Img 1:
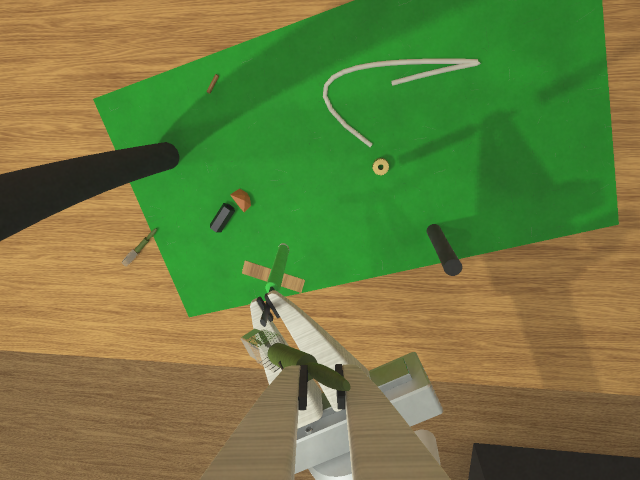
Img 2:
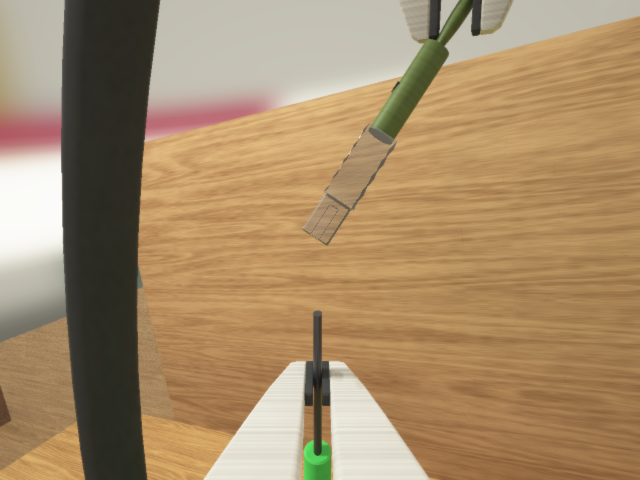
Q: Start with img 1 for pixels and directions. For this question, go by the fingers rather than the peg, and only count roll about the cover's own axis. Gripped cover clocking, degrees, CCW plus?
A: +29°
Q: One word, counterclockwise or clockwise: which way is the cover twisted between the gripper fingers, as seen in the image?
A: counterclockwise
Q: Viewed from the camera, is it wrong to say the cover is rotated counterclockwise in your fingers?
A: No
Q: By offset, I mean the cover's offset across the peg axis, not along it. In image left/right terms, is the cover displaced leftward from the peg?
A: Yes
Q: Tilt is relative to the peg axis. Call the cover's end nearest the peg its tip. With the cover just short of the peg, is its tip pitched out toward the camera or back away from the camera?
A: Back away from the camera
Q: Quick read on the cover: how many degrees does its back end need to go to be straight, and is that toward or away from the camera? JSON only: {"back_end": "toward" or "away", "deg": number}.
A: {"back_end": "away", "deg": 29}
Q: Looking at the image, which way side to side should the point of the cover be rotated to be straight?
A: Right
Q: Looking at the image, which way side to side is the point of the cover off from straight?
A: Left
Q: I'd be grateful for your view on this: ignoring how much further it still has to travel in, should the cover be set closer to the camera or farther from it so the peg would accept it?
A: farther
